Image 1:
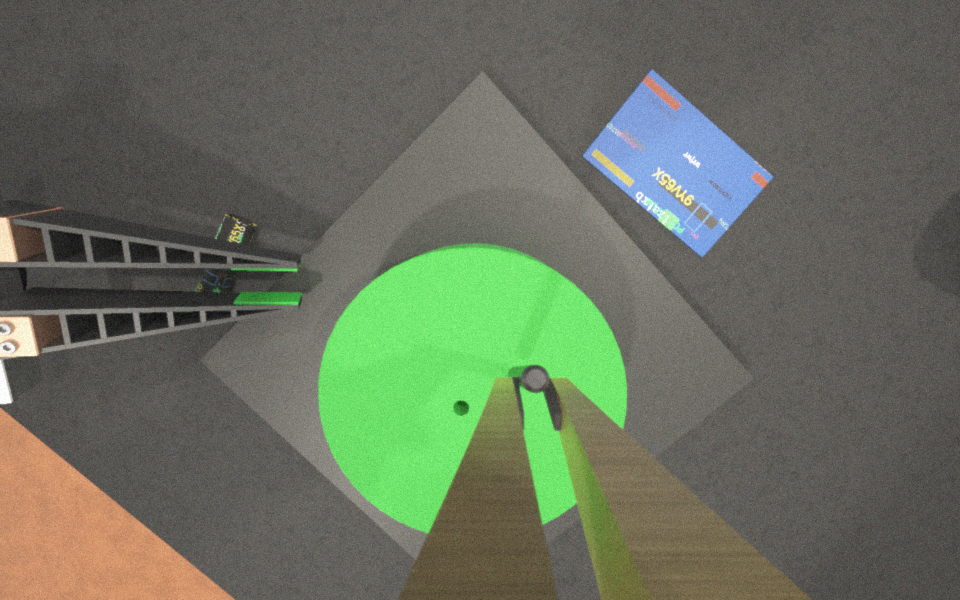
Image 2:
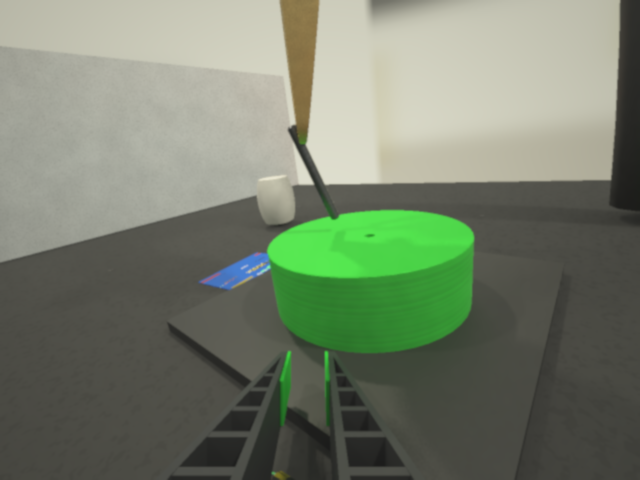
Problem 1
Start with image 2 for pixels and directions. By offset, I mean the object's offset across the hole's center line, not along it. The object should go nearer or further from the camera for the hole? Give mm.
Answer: Nearer, 20.2 mm.
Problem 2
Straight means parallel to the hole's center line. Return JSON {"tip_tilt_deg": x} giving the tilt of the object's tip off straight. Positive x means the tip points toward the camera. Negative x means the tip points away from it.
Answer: {"tip_tilt_deg": -3}
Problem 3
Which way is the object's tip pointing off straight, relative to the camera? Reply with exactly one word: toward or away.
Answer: away
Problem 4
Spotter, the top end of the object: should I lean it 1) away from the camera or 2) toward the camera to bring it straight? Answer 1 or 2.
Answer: 1
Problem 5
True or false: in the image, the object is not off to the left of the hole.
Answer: False
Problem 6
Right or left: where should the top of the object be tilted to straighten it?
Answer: right
